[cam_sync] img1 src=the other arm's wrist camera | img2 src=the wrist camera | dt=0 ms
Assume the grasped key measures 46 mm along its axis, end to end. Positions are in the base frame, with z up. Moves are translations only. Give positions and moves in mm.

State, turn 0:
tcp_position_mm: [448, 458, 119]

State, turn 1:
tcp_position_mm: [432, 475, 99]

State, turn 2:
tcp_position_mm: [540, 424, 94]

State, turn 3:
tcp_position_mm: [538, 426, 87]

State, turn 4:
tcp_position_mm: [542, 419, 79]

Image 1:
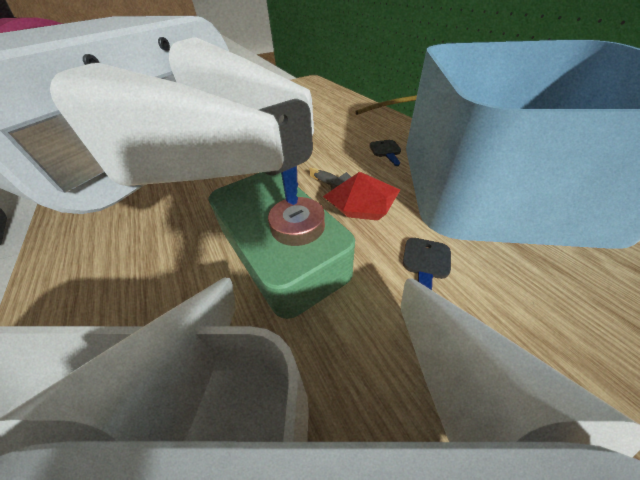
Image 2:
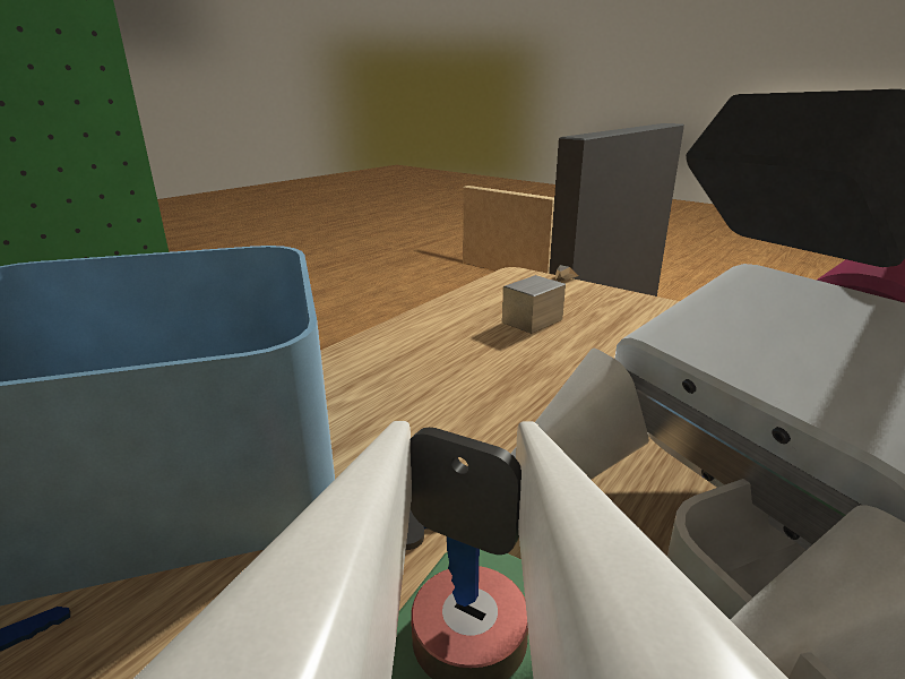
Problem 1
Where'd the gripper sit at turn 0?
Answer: [448, 458, 119]
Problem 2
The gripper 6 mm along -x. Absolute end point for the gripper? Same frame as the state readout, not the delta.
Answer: [536, 419, 79]
